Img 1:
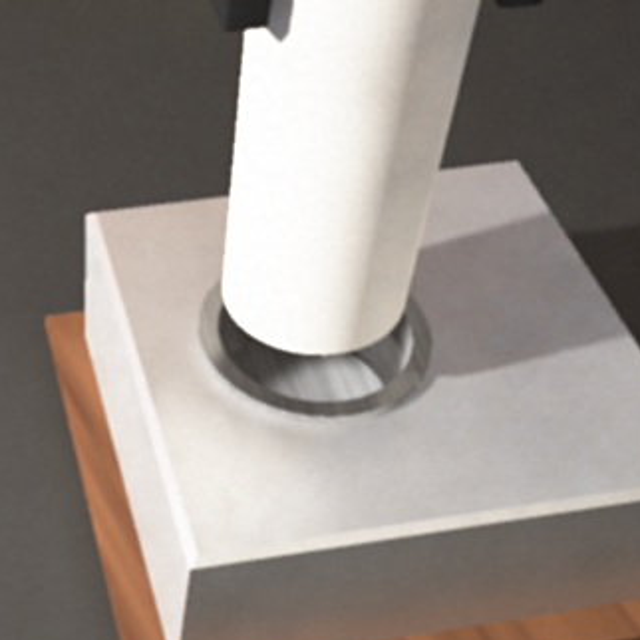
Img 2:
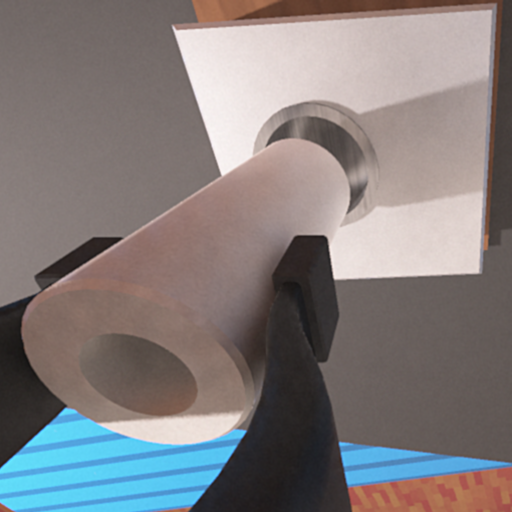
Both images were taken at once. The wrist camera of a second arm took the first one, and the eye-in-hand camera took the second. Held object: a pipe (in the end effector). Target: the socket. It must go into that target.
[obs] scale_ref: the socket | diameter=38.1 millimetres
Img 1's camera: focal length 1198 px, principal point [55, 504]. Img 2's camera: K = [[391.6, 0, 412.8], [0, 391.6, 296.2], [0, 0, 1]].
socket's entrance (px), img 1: [314, 329]
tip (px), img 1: [313, 291]
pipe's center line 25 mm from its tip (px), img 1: [331, 180]
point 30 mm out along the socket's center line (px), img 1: [341, 208]
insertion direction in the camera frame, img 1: [0.01, 0.60, 0.80]
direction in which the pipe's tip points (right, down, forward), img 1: [0.04, 0.62, 0.78]
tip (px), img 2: [301, 190]
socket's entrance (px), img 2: [316, 172]
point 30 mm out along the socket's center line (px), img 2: [295, 202]
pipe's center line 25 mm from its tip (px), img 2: [277, 217]
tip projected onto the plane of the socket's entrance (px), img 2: [309, 178]
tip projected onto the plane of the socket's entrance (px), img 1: [302, 339]
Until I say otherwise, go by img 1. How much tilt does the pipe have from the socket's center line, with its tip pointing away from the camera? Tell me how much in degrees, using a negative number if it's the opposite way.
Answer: -1.1
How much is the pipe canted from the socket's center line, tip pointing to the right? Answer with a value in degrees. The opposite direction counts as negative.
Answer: 2.1
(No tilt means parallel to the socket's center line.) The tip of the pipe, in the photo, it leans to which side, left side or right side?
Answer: right
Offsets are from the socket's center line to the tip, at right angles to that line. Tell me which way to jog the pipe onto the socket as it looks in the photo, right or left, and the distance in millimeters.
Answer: Right, 1.7 millimeters
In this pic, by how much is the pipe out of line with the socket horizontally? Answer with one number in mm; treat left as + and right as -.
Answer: +1.7 mm
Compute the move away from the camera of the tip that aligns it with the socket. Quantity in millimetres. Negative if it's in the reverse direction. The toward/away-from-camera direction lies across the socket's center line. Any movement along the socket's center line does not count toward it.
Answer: 3.2
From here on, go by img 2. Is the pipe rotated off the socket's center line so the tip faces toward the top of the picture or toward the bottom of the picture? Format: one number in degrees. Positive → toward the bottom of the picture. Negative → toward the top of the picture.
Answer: 1.8
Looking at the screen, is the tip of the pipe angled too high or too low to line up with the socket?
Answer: Too low
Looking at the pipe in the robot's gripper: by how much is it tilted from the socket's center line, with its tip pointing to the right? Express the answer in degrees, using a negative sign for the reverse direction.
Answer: 1.5
